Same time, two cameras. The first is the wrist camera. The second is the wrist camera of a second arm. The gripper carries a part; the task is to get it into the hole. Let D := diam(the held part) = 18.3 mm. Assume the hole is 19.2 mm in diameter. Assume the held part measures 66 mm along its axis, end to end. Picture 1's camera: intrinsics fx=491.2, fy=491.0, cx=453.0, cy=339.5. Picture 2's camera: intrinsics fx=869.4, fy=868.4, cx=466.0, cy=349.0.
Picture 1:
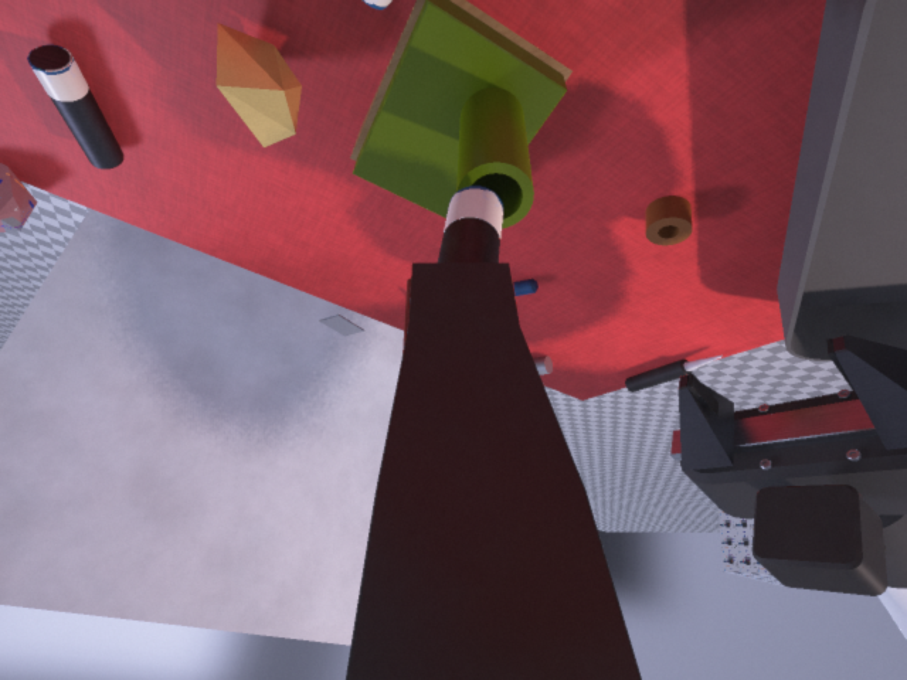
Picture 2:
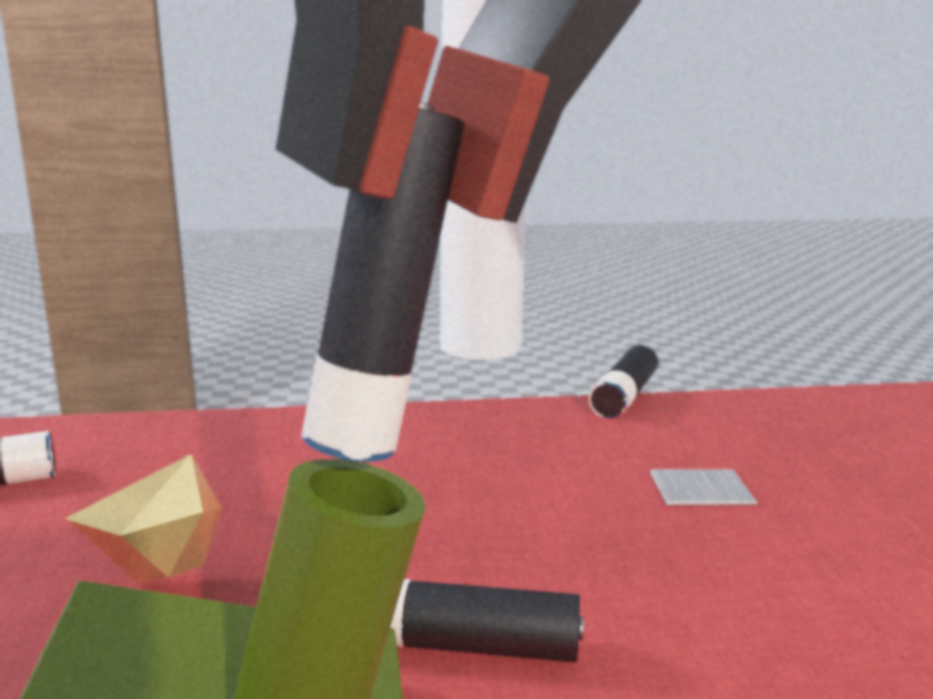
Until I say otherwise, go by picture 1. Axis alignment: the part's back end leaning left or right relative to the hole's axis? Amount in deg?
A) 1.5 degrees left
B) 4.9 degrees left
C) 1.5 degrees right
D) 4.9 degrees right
B
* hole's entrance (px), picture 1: [494, 198]
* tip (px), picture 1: [476, 209]
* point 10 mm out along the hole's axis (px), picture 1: [495, 215]
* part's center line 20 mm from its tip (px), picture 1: [470, 247]
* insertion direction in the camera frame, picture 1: [0.03, -0.76, 0.65]
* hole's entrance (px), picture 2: [358, 490]
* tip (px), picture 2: [348, 445]
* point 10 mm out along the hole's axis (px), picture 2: [371, 443]
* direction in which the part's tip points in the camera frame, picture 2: [-0.22, 0.96, 0.19]
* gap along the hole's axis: 6 mm
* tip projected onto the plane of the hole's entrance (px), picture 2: [340, 474]
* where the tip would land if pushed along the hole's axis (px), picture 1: [476, 198]
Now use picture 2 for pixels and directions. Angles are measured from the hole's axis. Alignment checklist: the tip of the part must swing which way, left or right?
left
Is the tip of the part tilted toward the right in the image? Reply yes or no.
yes
